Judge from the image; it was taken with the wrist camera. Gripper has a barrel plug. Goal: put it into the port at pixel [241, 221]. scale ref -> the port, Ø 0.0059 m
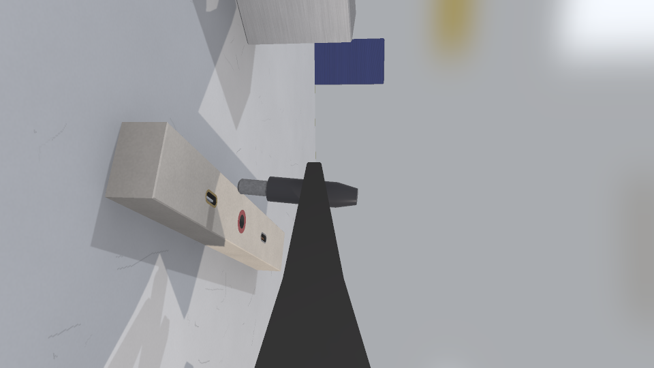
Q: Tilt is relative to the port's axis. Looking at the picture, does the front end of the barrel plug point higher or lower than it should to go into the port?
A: higher

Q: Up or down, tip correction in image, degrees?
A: Down 4°

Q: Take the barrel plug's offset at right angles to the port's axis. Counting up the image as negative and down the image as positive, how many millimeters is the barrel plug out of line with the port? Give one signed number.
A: -13.5 mm

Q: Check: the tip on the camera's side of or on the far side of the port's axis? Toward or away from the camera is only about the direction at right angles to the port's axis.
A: camera's side

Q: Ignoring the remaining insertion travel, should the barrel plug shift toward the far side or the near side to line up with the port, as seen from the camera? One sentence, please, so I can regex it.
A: It should shift toward the far side.

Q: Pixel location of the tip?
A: (239,186)

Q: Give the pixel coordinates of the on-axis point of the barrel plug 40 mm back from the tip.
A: (351,196)

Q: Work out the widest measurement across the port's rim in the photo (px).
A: 14 px

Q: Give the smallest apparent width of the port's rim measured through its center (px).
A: 5 px

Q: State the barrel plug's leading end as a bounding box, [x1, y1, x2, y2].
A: [237, 180, 241, 191]

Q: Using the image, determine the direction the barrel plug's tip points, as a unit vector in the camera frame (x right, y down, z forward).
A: [-0.99, -0.09, 0.12]

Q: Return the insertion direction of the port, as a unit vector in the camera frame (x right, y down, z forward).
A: [-0.99, -0.02, 0.15]

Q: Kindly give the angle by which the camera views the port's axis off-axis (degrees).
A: 71°

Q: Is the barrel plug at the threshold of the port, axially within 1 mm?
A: no

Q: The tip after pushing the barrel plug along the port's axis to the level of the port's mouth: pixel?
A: (215,185)
